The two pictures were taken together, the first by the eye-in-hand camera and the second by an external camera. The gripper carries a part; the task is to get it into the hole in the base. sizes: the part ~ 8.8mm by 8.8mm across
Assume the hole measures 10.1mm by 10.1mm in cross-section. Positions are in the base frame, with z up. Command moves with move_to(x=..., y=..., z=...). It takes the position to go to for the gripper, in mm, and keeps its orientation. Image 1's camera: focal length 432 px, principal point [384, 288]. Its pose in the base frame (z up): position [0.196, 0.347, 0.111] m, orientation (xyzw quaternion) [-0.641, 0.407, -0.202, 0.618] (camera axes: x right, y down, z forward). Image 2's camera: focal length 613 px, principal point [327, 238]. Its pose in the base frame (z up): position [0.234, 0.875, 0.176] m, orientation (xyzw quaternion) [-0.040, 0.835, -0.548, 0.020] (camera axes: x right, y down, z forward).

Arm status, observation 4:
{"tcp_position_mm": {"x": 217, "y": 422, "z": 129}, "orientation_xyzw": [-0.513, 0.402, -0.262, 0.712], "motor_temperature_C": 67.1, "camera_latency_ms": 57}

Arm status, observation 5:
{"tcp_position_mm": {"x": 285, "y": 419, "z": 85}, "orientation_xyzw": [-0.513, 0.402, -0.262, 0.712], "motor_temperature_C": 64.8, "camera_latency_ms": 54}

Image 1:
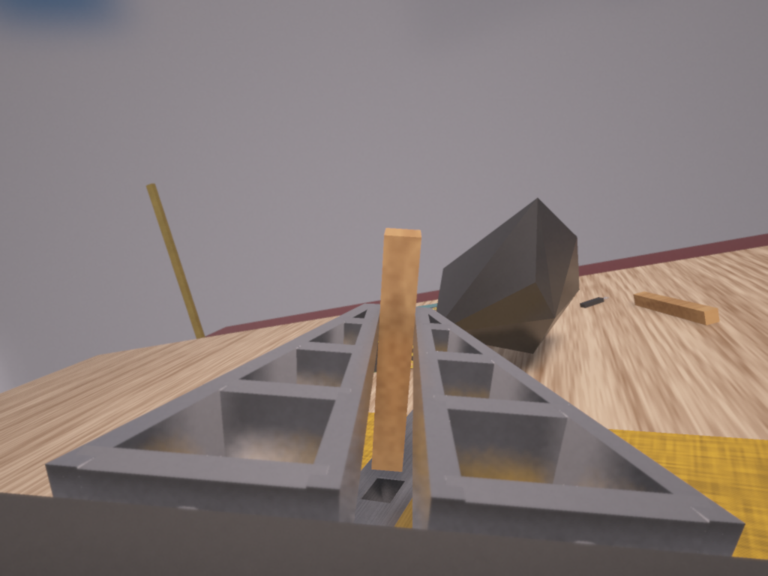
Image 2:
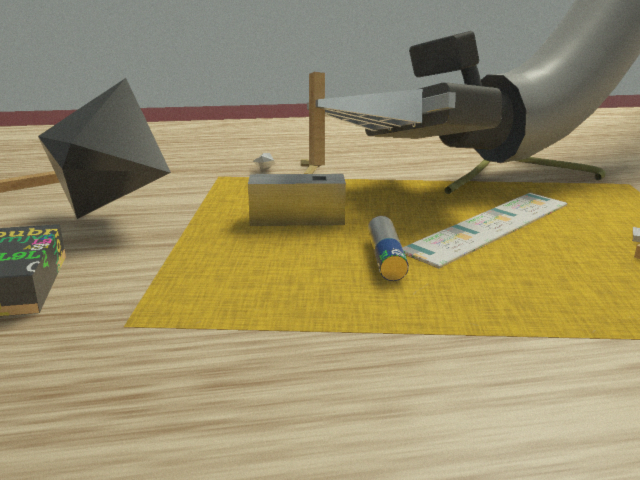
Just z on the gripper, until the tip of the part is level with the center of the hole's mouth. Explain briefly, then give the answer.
Now at {"x": 285, "y": 419, "z": 85}
Move by {"x": 0, "y": 0, "z": -9}
x: 285 + 0 = 285
y: 419 + 0 = 419
z: 85 - 9 = 76
Final answer: move_to(x=285, y=419, z=76)
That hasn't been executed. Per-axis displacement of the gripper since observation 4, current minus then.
{"x": 68, "y": -3, "z": -44}
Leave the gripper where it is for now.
move_to(x=285, y=419, z=85)
